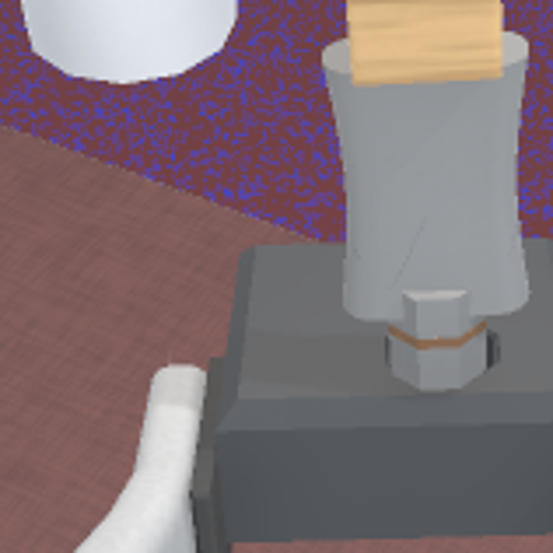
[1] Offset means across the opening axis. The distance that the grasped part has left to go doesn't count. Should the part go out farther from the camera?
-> Yes

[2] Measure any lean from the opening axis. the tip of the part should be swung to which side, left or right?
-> left

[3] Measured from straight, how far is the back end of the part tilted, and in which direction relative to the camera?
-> 3°, toward the camera

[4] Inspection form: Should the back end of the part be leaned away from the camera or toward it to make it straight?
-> The back end should be leaned 3° away from the camera.

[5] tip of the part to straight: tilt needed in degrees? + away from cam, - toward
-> -3°
